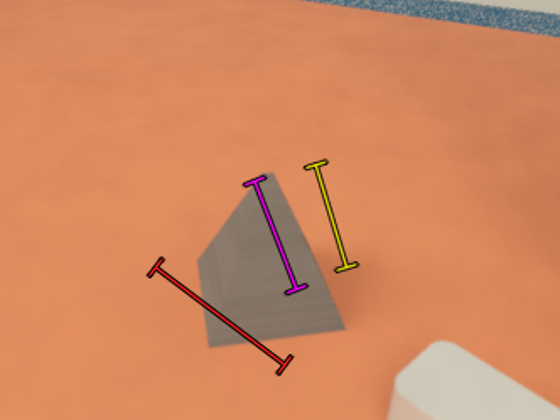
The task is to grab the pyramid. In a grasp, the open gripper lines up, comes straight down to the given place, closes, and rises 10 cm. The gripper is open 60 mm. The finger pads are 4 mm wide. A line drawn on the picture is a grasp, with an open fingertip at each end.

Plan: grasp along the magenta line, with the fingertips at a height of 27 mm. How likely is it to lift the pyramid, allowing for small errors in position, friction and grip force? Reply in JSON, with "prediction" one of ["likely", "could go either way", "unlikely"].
{"prediction": "likely"}
